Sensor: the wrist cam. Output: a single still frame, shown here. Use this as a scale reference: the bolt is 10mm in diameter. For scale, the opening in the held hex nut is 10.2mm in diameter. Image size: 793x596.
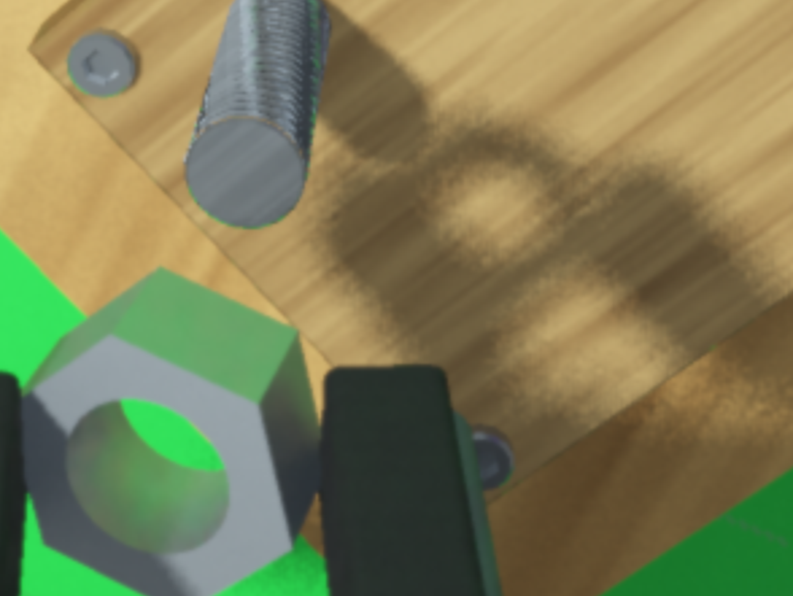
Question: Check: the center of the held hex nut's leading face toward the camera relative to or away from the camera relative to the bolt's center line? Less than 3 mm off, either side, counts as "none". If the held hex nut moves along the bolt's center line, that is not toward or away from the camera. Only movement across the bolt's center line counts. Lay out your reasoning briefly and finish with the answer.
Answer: Leading end at [194, 397], bolt at [244, 175]
Gap along the axis ≈ 31.5 mm
Pushed straight on, it lands at [245, 174]
Its miss has a component of 0.9 px toward the camera
Scale that way ≈ 11.57 px/mm
Offset = 0.9 / 11.57 = 0.1 mm
=> none
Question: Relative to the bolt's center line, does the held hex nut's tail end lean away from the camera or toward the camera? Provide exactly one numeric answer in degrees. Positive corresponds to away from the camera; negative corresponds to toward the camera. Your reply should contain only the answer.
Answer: 3
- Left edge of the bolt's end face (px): [185, 160]
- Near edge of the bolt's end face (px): [257, 120]
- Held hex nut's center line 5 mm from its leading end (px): [166, 443]
